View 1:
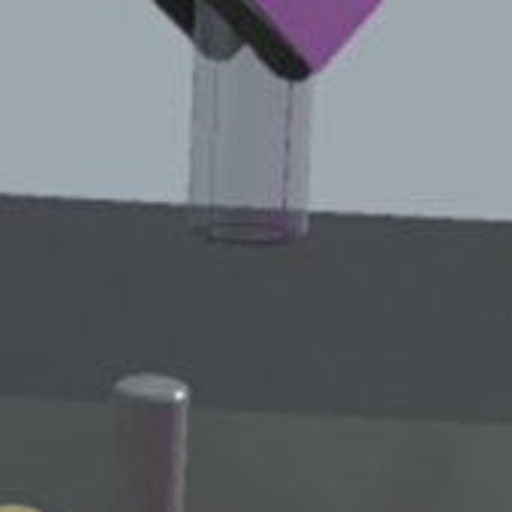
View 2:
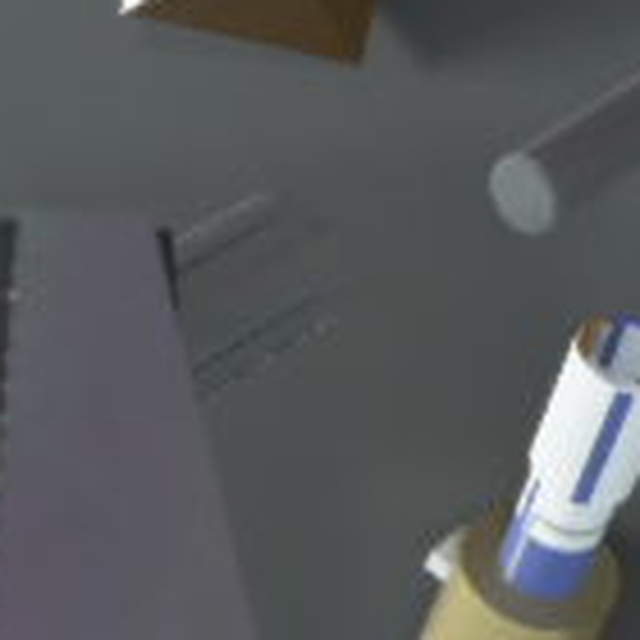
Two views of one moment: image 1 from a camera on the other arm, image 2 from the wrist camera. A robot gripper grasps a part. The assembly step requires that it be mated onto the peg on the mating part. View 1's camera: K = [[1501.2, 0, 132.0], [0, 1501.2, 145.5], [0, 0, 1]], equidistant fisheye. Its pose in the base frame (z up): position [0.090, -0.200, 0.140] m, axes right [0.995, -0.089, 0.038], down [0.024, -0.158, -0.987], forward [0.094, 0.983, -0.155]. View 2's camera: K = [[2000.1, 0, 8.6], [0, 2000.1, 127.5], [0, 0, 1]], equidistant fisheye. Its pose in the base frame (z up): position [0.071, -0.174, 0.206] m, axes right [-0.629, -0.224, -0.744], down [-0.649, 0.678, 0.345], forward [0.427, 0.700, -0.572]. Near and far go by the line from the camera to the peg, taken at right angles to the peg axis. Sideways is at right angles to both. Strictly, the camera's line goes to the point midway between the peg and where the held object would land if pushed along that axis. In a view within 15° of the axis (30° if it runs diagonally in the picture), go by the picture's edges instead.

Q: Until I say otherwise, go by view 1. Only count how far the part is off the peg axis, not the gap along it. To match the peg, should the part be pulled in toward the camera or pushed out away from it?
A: Pulled in
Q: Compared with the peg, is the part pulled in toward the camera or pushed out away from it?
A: Pushed out
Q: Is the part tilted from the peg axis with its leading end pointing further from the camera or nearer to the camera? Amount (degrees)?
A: nearer, 1 degree
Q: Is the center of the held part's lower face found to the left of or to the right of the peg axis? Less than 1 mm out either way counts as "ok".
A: right
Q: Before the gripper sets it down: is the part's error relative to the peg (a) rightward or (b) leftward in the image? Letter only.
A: a
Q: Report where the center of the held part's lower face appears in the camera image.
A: (246, 233)
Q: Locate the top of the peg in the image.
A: (151, 385)
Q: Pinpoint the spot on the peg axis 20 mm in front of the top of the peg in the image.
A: (161, 147)
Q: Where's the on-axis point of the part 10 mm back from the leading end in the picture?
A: (251, 121)
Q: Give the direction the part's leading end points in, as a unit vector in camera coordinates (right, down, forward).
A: [-0.03, 0.99, 0.14]
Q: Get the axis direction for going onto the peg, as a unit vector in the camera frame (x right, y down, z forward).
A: [-0.04, 0.99, 0.16]
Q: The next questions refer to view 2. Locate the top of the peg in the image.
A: (522, 197)
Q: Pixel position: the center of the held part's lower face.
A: (292, 258)
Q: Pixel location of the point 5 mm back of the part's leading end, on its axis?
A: (246, 286)
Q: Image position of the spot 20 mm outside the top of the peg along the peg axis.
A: (344, 311)
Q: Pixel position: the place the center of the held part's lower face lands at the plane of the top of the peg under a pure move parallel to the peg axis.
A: (387, 202)
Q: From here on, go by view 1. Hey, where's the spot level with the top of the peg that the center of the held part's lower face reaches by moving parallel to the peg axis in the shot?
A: (239, 352)
